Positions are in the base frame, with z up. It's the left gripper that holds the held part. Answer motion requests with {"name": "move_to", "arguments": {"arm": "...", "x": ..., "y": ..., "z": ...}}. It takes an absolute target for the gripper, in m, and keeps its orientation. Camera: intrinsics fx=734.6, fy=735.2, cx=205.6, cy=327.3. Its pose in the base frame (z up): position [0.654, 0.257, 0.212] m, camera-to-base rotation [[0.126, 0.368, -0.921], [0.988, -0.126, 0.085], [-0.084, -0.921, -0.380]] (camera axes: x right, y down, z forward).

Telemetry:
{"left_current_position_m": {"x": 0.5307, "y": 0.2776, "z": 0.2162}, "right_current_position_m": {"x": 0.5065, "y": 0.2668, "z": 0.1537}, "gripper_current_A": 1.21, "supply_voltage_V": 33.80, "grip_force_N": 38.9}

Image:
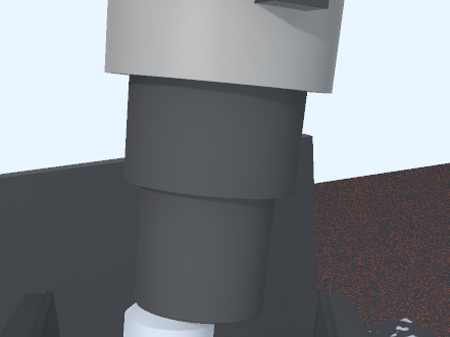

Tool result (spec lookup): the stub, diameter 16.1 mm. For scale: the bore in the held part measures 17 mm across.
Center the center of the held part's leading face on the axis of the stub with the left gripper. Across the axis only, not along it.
{"name": "move_to", "arguments": {"arm": "left", "x": 0.5295, "y": 0.2729, "z": 0.2170}}

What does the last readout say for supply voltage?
33.80 V
